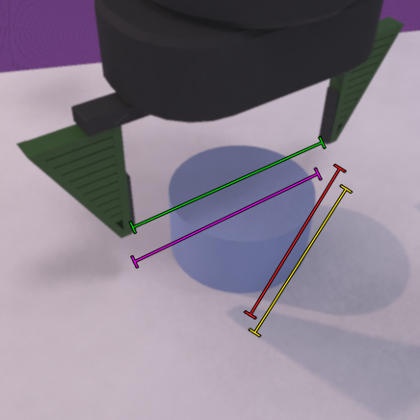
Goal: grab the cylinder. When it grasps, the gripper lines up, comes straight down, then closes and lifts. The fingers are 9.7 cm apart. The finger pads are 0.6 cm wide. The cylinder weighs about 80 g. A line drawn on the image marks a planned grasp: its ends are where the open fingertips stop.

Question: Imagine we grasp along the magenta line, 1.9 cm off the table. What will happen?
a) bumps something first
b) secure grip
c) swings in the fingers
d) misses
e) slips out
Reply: b
